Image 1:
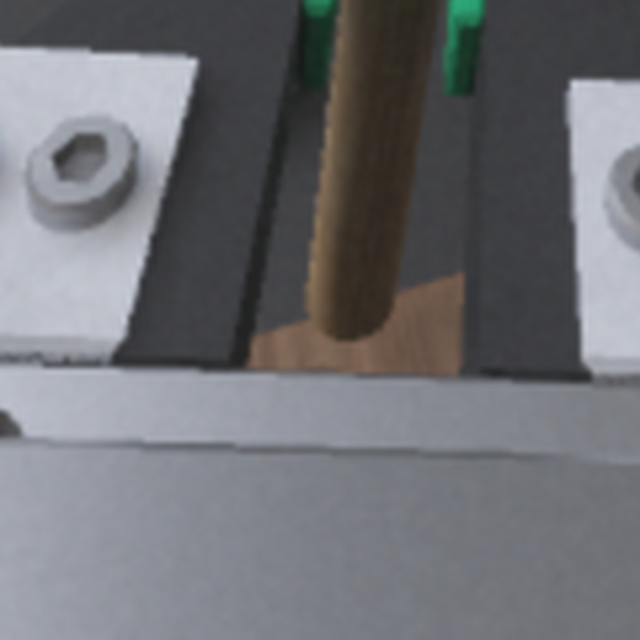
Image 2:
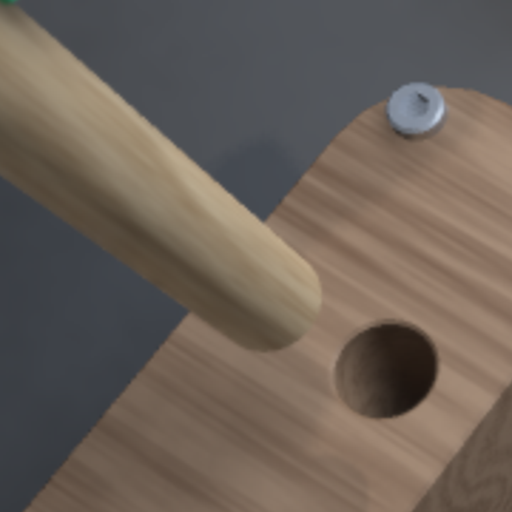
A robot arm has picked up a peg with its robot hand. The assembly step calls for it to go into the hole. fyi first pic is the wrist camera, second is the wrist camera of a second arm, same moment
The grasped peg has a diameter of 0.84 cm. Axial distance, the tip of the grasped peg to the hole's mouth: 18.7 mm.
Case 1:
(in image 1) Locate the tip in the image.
(351, 295)

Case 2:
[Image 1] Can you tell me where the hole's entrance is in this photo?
(316, 419)

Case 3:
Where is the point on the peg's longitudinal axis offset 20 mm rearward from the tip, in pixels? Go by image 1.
(372, 136)

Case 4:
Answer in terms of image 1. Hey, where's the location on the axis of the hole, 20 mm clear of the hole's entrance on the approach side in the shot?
(310, 281)

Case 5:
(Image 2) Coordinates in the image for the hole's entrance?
(384, 369)

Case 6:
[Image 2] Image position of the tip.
(269, 301)

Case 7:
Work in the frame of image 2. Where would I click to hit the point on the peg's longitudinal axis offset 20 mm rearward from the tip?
(143, 200)

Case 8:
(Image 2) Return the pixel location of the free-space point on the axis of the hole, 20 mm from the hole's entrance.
(307, 268)

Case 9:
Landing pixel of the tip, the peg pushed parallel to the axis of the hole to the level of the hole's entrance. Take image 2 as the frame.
(345, 392)

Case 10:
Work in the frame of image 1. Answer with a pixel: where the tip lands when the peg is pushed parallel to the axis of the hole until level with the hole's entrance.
(354, 424)

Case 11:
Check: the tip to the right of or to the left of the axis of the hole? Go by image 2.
Left

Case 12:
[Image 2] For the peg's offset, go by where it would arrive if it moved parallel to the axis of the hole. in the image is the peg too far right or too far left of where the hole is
too far left

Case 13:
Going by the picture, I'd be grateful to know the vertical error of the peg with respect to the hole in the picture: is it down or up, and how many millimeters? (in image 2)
Down, 2.2 mm

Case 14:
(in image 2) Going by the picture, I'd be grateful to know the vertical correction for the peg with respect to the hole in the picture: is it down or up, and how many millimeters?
Up, 2.2 mm

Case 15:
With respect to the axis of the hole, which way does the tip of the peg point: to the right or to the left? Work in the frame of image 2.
Right

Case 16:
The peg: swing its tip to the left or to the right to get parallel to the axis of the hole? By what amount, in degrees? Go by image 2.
4° left

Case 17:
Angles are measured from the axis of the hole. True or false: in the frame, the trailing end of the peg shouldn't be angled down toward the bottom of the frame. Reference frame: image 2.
True

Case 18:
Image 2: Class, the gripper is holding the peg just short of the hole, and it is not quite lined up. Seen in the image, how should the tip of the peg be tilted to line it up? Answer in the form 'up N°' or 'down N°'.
down 5°
